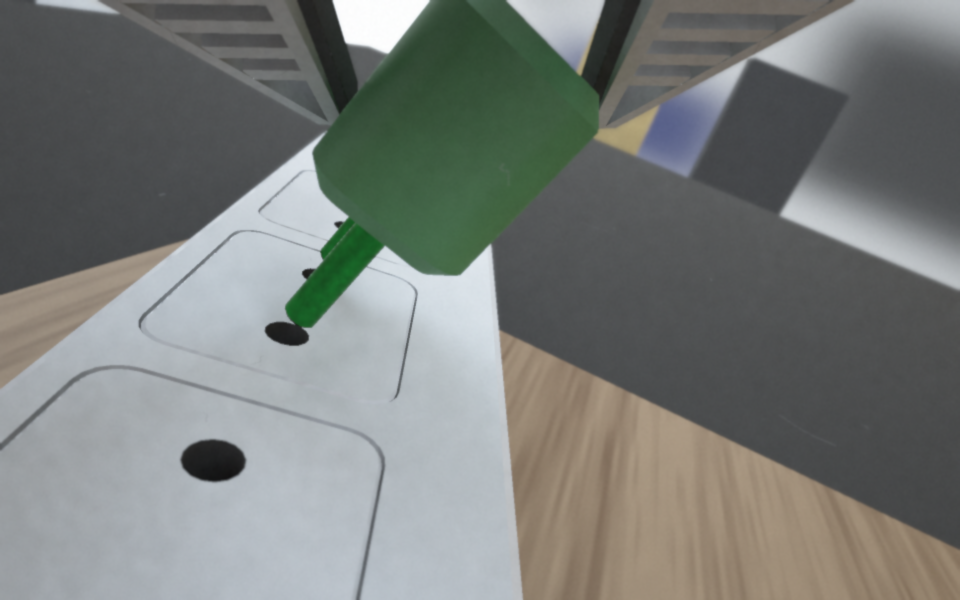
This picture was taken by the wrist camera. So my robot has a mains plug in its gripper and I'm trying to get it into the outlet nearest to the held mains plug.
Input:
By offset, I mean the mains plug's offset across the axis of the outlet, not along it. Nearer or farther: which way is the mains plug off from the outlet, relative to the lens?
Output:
Nearer

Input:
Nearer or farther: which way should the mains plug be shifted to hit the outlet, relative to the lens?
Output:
Farther

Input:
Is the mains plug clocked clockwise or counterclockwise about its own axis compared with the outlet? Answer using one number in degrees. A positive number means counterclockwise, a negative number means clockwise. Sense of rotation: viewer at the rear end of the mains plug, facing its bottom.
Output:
0

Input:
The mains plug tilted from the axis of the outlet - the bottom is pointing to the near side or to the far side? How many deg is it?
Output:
4° to the far side

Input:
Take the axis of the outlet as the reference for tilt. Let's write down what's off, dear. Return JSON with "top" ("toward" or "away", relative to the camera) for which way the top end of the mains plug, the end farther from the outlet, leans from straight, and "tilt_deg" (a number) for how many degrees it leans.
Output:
{"top": "toward", "tilt_deg": 4}

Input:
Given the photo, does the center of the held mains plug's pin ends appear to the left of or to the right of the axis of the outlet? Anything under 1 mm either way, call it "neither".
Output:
neither

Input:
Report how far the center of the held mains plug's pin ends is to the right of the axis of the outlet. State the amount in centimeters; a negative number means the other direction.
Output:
0.08

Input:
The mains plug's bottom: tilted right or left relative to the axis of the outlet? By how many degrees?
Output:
21° left

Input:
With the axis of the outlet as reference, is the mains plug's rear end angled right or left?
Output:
right
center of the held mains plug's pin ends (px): [315, 286]
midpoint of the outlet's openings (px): [305, 302]
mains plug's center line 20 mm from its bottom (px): [406, 181]
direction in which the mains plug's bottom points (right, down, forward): [-0.67, 0.67, 0.32]
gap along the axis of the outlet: 0.35 cm
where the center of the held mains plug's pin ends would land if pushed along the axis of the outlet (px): [309, 307]
